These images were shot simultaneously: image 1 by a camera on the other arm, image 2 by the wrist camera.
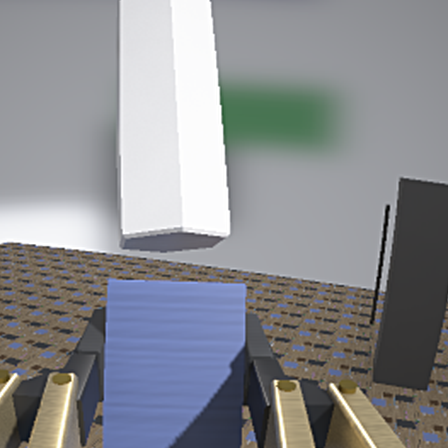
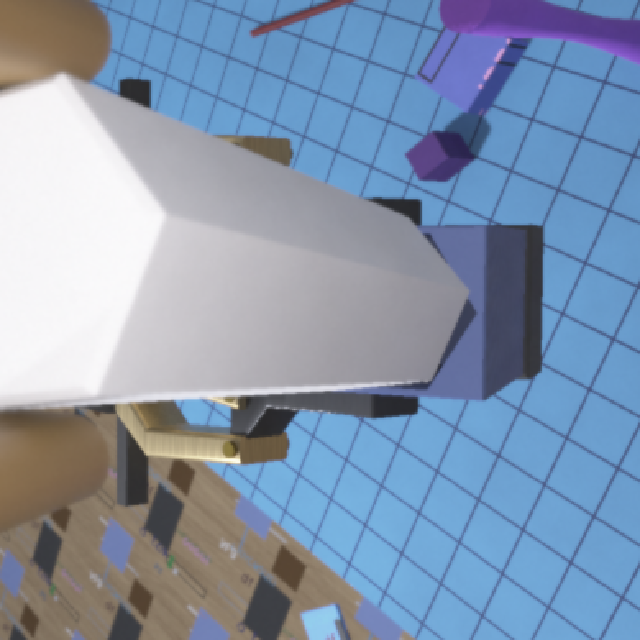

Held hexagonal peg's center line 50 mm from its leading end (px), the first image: (166, 108)
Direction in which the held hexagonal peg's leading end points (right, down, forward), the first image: [0.05, 1.00, -0.07]
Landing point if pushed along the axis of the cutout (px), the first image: (170, 291)
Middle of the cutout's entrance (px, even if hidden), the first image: (176, 291)
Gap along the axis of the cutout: 16.2 mm
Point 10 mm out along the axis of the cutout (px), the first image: (177, 260)
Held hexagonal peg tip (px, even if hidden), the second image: (373, 305)
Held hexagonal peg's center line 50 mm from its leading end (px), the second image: (291, 292)

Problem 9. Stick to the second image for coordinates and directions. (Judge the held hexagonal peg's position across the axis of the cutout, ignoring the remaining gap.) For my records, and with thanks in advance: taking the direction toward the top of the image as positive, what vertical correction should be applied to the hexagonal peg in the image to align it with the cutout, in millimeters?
-1.9 mm

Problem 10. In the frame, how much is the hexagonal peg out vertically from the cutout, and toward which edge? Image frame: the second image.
1.9 mm, toward the top edge
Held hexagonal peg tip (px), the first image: (172, 243)

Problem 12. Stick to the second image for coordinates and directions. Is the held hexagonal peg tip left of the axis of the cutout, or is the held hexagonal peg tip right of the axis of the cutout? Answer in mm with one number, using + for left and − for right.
-2.0

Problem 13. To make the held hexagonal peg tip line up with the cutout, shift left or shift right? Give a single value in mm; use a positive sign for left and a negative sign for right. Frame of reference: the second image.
+2.0
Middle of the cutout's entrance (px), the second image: (381, 310)
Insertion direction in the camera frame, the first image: [-0.03, 0.99, -0.12]
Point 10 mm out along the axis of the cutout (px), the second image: (370, 312)
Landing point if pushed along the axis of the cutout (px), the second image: (391, 302)

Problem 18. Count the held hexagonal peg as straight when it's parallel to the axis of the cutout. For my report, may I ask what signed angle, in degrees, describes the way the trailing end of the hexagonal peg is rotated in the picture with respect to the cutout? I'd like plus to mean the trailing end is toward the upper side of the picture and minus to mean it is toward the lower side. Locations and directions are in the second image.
+5°

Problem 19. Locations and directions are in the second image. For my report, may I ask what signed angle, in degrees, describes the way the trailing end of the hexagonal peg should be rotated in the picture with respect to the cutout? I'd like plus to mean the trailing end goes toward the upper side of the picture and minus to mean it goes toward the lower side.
-5°

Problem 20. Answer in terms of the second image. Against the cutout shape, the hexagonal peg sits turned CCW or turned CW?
CCW

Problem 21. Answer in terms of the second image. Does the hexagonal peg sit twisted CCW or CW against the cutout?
It sits twisted 10° CCW.

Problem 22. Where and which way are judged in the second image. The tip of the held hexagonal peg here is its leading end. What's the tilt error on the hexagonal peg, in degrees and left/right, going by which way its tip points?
2° right

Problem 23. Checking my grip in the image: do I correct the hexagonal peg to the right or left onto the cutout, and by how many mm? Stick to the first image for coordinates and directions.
Right, 1.9 mm

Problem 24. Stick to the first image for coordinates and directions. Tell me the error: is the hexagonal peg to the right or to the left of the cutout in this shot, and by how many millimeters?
To the left, 1.9 millimeters
